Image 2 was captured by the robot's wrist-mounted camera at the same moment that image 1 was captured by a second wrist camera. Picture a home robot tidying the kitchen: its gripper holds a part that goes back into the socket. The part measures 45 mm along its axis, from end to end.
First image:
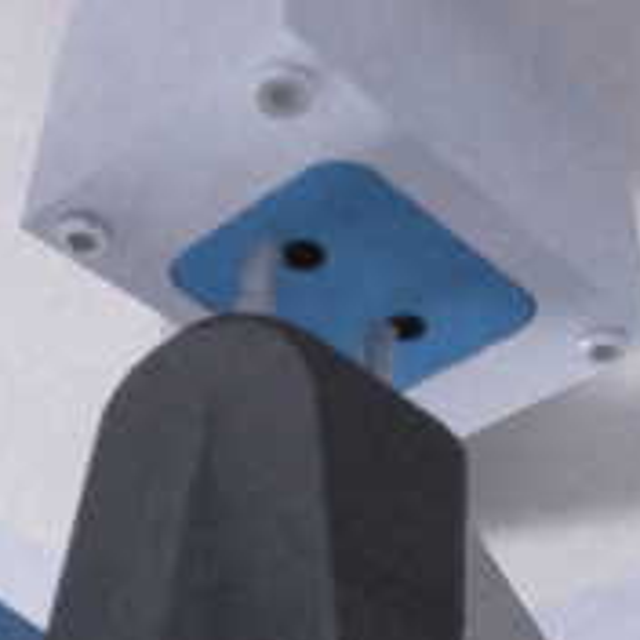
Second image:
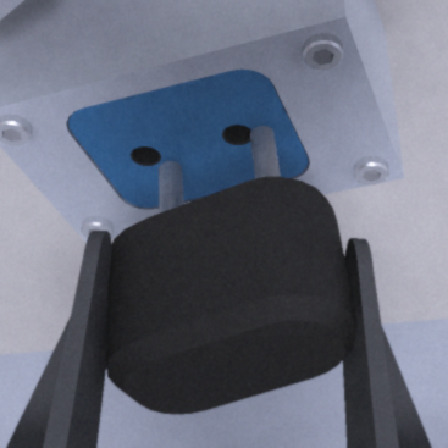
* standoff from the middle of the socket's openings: 2.8 mm
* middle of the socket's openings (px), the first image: (355, 293)
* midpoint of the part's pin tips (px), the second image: (215, 149)
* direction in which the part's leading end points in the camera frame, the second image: [-0.10, -0.72, 0.68]
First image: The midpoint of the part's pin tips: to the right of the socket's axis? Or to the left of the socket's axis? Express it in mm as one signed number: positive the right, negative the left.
-3.9
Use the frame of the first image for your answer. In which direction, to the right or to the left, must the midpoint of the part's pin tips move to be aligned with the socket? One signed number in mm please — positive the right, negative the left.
3.9
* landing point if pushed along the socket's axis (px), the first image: (324, 274)
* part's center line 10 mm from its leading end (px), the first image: (317, 352)
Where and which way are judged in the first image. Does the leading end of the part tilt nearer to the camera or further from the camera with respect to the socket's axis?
further
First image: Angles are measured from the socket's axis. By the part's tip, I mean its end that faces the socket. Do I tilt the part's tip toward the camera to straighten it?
Yes.
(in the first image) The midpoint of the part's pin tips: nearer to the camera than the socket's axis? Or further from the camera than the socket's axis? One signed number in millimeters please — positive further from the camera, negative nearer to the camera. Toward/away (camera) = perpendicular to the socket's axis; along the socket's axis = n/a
-3.5
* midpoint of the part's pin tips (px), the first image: (324, 291)
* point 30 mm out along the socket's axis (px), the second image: (180, 281)
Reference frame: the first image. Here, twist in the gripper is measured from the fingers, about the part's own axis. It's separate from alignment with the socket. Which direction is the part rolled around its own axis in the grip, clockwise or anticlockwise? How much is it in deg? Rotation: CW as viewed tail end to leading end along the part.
26.6° anticlockwise
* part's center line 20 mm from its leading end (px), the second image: (222, 235)
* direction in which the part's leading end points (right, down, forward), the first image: [0.08, -0.70, 0.71]
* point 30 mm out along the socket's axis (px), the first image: (357, 499)
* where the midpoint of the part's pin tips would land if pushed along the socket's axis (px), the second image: (215, 138)
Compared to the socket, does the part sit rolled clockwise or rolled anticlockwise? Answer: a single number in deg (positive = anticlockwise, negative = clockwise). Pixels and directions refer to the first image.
4.4
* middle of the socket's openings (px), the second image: (191, 145)
